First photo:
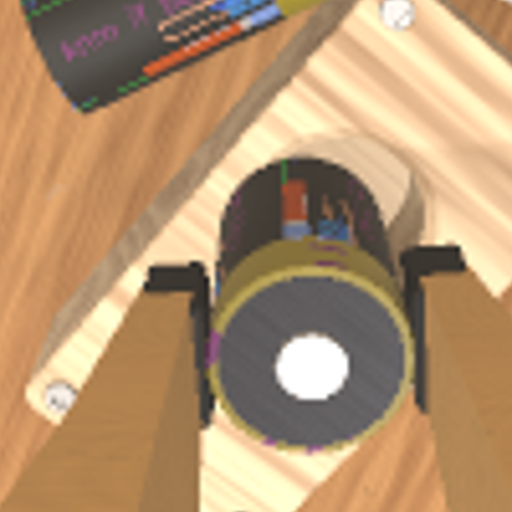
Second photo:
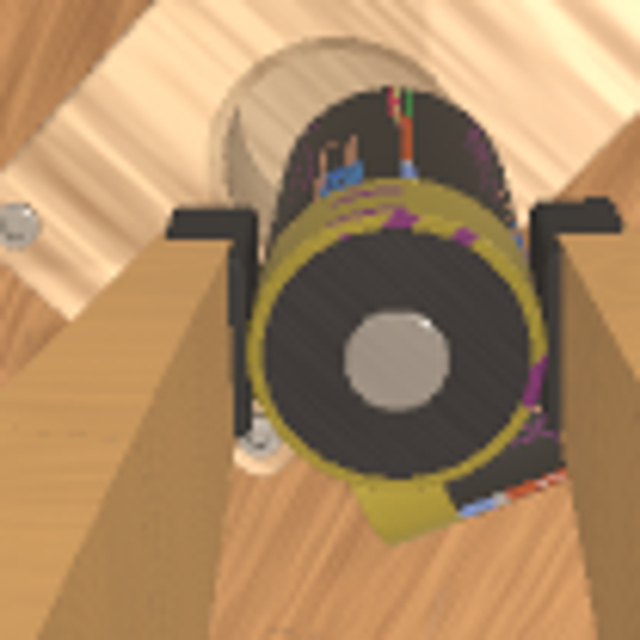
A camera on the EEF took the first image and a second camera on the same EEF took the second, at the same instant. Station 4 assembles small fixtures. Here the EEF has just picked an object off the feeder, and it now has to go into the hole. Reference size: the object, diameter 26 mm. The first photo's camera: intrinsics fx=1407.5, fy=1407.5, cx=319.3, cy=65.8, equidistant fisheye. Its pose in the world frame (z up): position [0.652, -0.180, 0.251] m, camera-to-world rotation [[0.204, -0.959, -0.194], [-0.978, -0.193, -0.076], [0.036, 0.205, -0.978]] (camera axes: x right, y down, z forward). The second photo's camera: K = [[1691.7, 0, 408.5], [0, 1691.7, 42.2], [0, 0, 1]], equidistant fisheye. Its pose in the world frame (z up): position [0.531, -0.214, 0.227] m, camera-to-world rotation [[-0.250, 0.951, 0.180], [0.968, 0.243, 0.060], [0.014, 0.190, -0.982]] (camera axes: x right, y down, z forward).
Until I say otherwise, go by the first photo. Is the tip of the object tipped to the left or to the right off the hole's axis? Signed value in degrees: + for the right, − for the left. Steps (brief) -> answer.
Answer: Tip at [301, 235]
50 mm back along its center line: [311, 363]
If it were straight, that would be at [311, 363]
The difference has a component of 0.0 px to the right
At about 8.06 px/mm, that's 0.0 / 8.06 = 0.0 mm
Its rear end leans asin(0.0 / 50) = 0° that way
=> 0
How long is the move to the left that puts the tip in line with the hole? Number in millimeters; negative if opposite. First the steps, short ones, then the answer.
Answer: Tip at [301, 235], hole at [341, 223]
Gap along the axis ≈ 8.4 mm
Pushed straight in, it lands at [300, 218]
Its miss has a component of 40.0 px to the left
Scale that way ≈ 6.12 px/mm
Offset = 40.0 / 6.12 = 6.5 mm
=> -6.5
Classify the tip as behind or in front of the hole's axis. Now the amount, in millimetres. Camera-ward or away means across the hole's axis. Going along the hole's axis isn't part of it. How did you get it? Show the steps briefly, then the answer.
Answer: The first photo: tip at [301, 235], hole at [341, 223]
The second photo: tip at [393, 196], hole at [337, 168]
Let g be the gap along the axis, d the offset away from the first photo's camera, and s the offset to the right in the first photo
s ≈ -6.5 mm
In the first photo it looks 0.9 mm out along the axis: 0.32 g + 0.95 d + 0.04 s = 0.9
In the second photo it looks 2.6 mm out along the axis: 0.26 g - 0.95 d + 0.17 s = 2.6
Solving: g = 8.4 mm, d = -1.6 mm
=> 1.6 mm in front
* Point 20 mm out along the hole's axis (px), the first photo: [348, 264]
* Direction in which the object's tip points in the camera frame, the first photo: [-0.04, -0.21, 0.98]
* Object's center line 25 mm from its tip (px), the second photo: [395, 266]
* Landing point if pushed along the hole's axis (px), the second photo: [393, 177]
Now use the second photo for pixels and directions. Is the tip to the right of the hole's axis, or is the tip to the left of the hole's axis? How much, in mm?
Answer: 6.7 mm right
